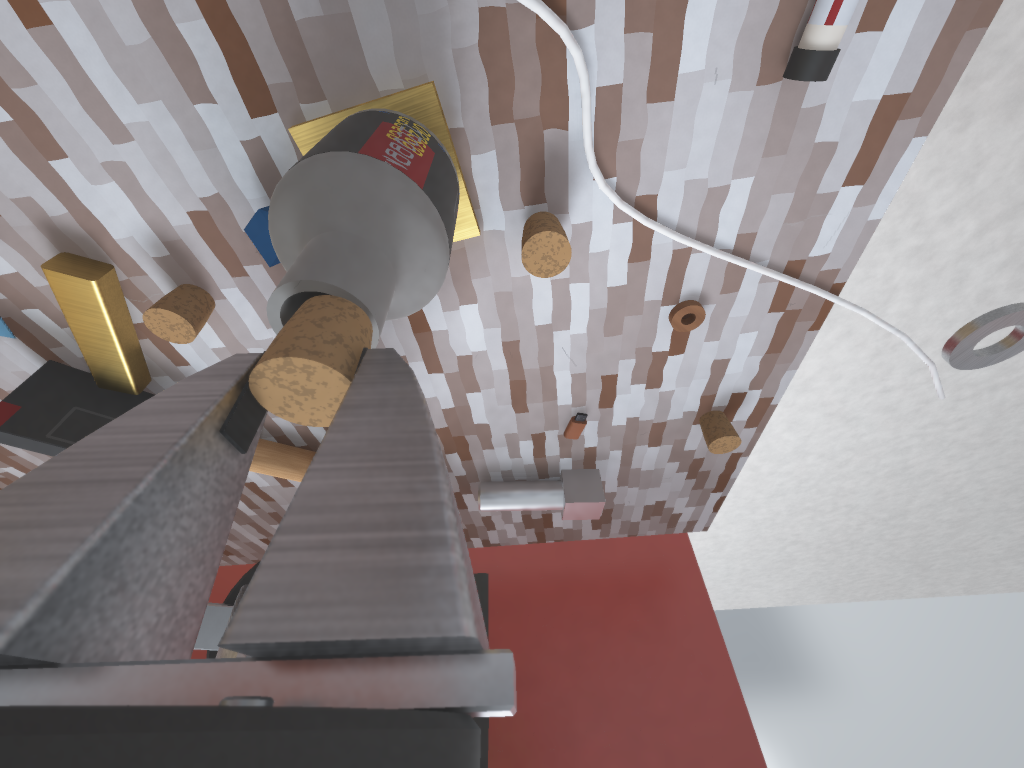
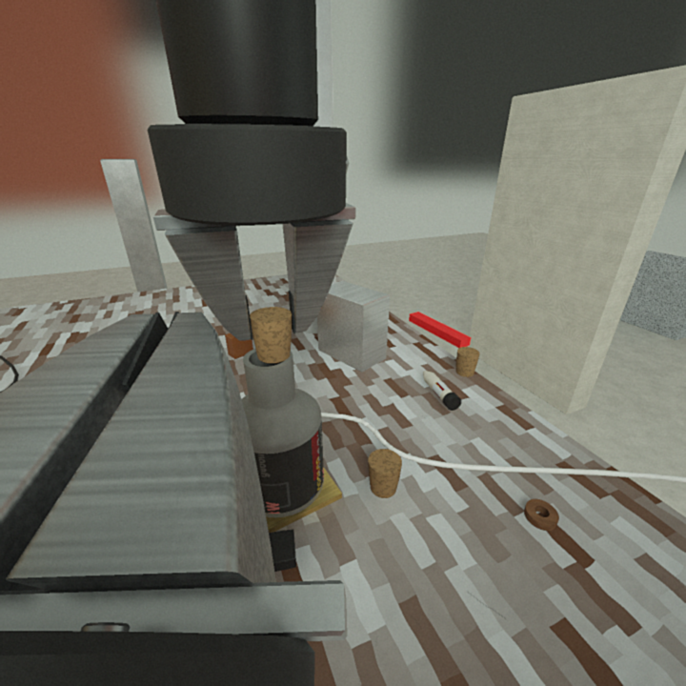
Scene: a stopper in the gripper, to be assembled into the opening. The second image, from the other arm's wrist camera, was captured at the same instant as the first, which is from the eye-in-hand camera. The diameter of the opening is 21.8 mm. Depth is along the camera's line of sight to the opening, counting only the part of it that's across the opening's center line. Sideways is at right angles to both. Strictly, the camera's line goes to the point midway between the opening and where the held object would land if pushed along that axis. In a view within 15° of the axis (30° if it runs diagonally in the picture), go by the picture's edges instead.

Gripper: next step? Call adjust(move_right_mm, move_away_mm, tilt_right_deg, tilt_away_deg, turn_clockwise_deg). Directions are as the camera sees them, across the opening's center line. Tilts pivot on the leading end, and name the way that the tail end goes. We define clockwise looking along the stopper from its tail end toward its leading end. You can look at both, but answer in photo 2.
adjust(-3.4, -0.9, -1, 0, 0)
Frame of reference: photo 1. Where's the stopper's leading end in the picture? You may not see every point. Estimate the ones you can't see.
(336, 324)
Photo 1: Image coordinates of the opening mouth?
(324, 326)
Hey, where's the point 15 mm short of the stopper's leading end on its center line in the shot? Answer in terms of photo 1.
(320, 363)
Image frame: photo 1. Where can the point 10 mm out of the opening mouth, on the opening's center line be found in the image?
(312, 351)
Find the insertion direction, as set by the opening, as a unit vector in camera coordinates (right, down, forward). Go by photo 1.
[-0.03, -0.72, 0.70]
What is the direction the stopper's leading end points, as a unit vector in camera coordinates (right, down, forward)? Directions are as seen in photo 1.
[-0.05, -0.72, 0.70]
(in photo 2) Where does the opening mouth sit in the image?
(268, 357)
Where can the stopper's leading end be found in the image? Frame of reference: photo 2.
(274, 355)
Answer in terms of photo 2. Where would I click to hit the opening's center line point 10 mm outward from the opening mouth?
(266, 341)
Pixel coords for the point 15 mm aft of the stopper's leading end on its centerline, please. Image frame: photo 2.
(272, 331)
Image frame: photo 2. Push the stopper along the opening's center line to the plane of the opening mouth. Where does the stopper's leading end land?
(274, 355)
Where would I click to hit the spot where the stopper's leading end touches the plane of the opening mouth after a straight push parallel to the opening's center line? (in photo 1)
(336, 324)
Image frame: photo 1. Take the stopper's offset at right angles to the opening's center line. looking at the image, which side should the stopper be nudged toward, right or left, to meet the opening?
left
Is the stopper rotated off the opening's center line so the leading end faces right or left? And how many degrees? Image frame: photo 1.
1 degree left
